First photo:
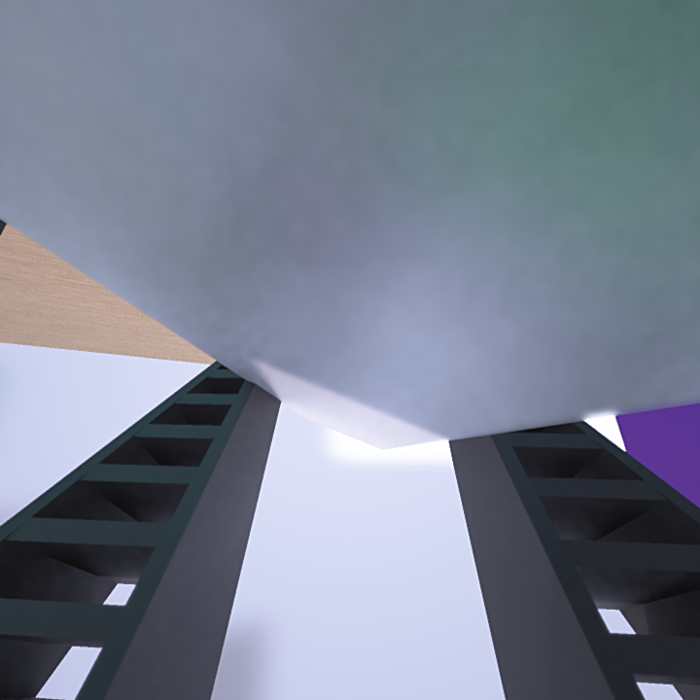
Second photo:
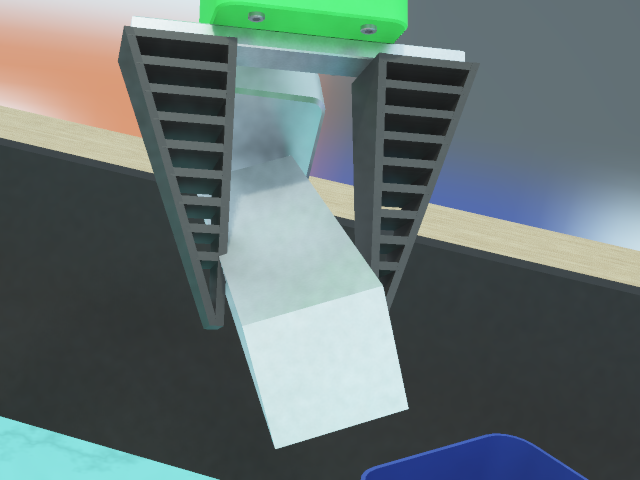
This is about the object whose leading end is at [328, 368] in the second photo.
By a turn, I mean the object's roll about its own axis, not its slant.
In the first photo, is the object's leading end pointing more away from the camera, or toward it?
Away

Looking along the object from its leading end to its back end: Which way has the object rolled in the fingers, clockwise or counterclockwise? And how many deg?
20 degrees counterclockwise

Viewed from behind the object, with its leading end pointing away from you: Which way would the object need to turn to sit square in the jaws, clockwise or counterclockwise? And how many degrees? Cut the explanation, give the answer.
20 degrees counterclockwise

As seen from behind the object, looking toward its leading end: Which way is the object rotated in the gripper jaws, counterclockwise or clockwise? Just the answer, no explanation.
Clockwise
